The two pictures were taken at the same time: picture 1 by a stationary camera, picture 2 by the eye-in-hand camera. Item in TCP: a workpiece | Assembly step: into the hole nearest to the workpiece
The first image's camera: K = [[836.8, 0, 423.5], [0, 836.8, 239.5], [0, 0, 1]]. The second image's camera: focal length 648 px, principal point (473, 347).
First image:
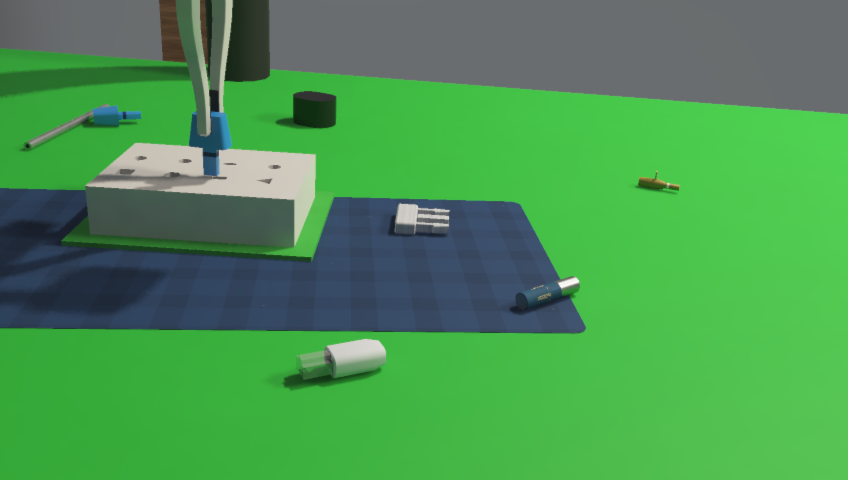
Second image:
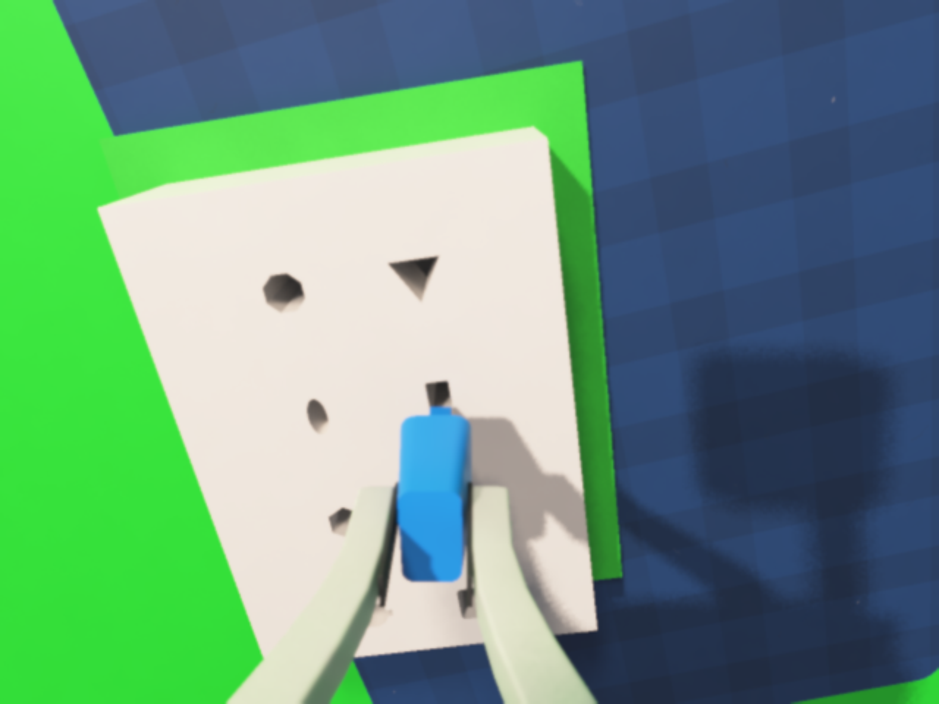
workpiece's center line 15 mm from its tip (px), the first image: (210, 152)
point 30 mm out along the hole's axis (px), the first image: (217, 133)
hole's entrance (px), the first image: (219, 177)
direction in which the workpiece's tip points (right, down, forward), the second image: [0.00, -0.38, 0.92]
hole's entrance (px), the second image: (439, 400)
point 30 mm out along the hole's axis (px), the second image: (432, 472)
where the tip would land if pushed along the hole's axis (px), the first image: (211, 177)

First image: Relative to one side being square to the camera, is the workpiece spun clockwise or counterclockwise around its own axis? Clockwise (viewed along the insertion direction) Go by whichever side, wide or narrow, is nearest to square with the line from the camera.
clockwise

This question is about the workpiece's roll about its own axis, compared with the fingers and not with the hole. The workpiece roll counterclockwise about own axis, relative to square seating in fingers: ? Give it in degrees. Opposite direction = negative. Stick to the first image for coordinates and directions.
0

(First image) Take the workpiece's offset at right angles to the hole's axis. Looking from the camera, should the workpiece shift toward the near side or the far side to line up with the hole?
Near side

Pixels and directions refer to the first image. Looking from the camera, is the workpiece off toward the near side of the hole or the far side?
Far side
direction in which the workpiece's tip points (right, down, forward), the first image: [-0.06, 0.92, 0.40]
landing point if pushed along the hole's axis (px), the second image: (441, 419)
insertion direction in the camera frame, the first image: [-0.06, 0.92, 0.40]

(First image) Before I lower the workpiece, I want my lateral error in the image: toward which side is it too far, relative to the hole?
The left.
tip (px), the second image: (441, 423)

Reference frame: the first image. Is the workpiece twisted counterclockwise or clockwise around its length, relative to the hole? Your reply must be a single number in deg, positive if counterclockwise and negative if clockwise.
-9
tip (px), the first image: (211, 174)

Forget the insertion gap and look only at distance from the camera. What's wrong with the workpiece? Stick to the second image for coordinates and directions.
Too far from the camera.

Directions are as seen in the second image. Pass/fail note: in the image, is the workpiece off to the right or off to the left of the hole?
Off to the right

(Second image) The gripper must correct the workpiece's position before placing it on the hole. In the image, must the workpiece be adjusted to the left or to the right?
To the left
